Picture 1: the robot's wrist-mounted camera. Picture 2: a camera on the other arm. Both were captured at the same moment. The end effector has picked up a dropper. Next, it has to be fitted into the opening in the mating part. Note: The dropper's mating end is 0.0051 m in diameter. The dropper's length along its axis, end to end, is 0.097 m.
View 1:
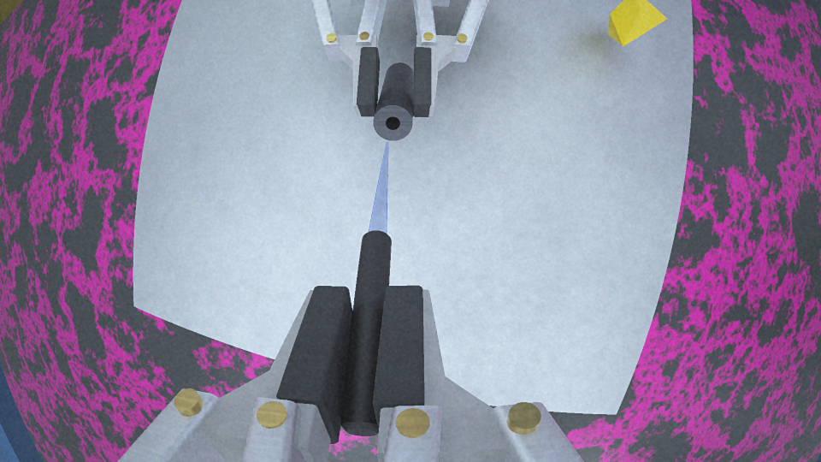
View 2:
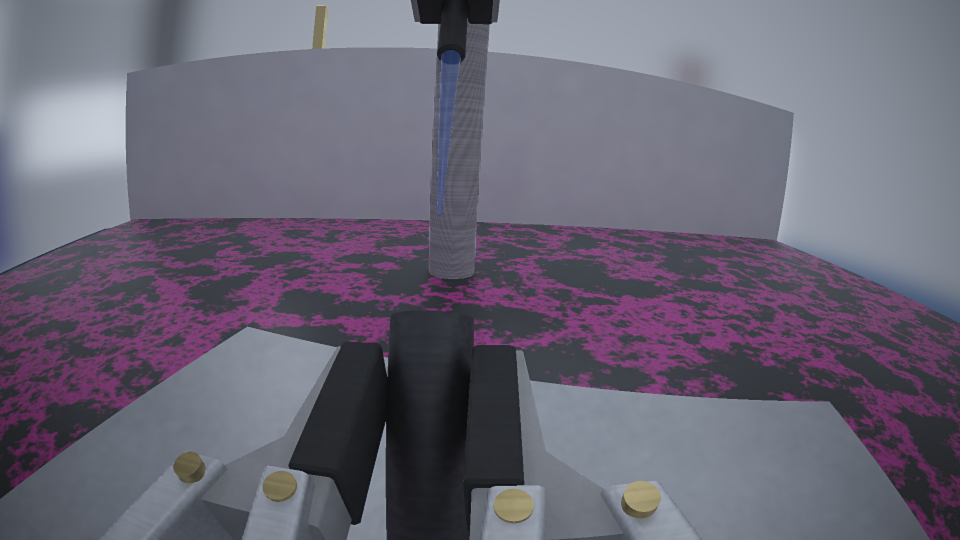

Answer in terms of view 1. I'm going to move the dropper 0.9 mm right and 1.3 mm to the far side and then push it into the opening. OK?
Not yet. Tilt the dropper's rear end 3° to the near side, pivoting on its leading end. Then make that move, and push it straight in.
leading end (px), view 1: (387, 143)
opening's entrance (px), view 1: (392, 123)
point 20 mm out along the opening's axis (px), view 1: (389, 145)
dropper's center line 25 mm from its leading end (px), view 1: (382, 184)
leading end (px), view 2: (439, 215)
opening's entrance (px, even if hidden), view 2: (432, 318)
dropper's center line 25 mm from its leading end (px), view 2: (445, 120)
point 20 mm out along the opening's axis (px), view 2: (436, 222)
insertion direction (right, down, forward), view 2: [0.00, 0.95, -0.30]
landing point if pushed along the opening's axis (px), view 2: (435, 317)
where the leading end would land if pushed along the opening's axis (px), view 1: (391, 120)
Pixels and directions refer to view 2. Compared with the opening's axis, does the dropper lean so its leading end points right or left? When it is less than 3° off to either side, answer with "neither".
neither
